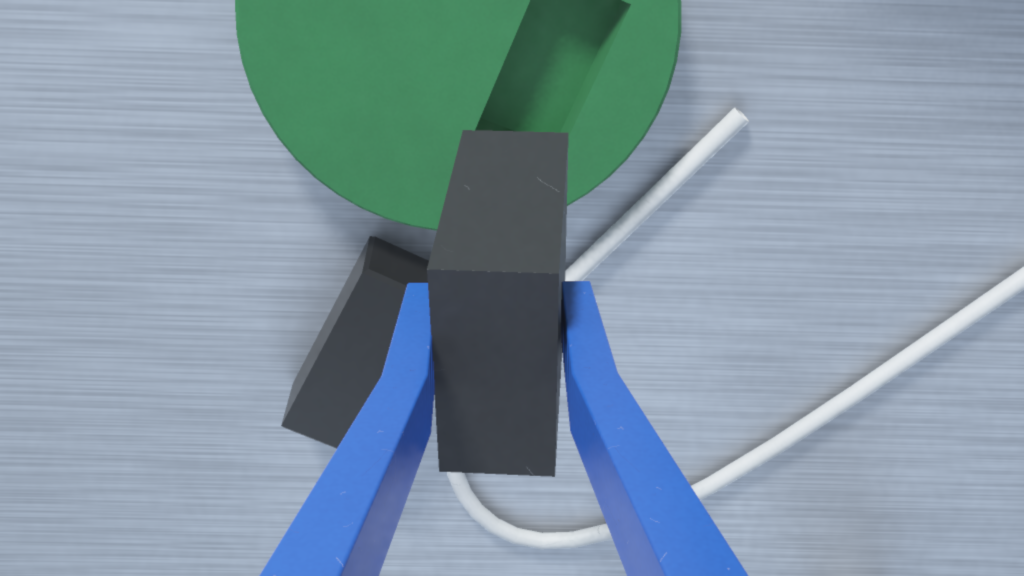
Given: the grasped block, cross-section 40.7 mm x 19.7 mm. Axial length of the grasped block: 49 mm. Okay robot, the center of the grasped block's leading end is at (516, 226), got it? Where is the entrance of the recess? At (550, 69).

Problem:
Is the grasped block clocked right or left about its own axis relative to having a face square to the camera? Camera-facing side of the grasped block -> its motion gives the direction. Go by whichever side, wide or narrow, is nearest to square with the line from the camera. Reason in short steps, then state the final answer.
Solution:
Across its leading end, its midline runs from (466, 224) to (566, 227)
Square to the camera, that would run from (466, 219) to (565, 233)
So it's rolled about 7° left
So: left
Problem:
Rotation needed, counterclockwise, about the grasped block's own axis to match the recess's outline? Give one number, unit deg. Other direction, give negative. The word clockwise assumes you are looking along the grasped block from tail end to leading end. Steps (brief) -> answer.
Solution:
Across its leading end, its midline runs from (466, 224) to (566, 227)
Matched to the recess, that would run from (469, 207) to (562, 244)
So it's rolled about 23° counterclockwise
So: -23
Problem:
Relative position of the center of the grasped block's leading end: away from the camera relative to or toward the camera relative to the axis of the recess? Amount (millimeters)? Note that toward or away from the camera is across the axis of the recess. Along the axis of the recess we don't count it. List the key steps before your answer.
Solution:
Leading end at (516, 226), recess at (550, 69)
Gap along the axis ≈ 58.2 mm
Pushed straight in, it lands at (511, 118)
Its miss has a component of 45.0 px away from the camera
Scale that way ≈ 3.99 px/mm
Offset = 45.0 / 3.99 = 11.3 mm
So: 11.3 mm away
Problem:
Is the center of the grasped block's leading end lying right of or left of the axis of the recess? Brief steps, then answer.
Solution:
Leading end at (516, 226), recess at (550, 69)
Gap along the axis ≈ 58.2 mm
Pushed straight in, it lands at (511, 118)
Its miss has a component of 43.0 px left
Scale that way ≈ 4.18 px/mm
Offset = 43.0 / 4.18 = 10.3 mm
So: left
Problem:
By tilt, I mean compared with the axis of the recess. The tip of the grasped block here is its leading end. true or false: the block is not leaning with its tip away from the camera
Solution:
true
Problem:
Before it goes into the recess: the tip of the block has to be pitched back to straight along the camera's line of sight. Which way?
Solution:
Away from the lens
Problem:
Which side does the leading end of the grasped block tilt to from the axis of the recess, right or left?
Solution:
right
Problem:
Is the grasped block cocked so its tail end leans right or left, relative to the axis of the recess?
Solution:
left
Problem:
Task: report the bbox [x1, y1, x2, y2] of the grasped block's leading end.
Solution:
[462, 130, 568, 313]
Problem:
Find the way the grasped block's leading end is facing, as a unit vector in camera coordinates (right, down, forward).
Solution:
[0.07, -0.55, 0.83]
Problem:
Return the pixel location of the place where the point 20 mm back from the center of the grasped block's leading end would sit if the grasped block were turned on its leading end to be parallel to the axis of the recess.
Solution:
(518, 275)
